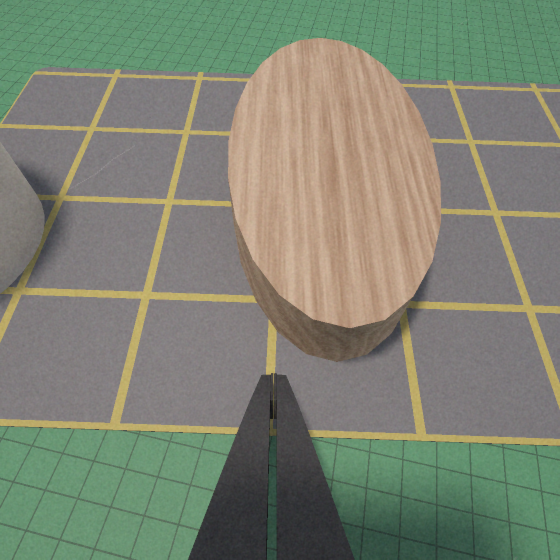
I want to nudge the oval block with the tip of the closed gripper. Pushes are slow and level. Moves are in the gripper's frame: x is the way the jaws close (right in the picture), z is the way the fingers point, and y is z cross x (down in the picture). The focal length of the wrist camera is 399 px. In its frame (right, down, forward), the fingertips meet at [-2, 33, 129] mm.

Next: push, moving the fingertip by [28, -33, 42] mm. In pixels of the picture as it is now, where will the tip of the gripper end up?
[347, 250]

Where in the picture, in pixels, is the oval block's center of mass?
[327, 168]

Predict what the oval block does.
It slides, and turns counterclockwise by about 10° (seen from above).
